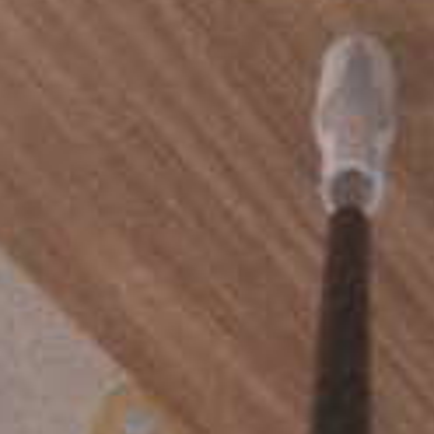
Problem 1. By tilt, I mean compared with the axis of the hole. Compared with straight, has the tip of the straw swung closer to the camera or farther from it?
farther
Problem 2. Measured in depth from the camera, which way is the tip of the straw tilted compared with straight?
Away from the camera
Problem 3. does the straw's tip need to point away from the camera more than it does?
no
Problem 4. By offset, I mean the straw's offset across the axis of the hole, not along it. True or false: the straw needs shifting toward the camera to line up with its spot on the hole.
False
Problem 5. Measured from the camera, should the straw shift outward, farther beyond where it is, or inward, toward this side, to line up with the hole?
Outward
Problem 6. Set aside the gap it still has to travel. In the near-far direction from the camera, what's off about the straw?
It's too near the camera.
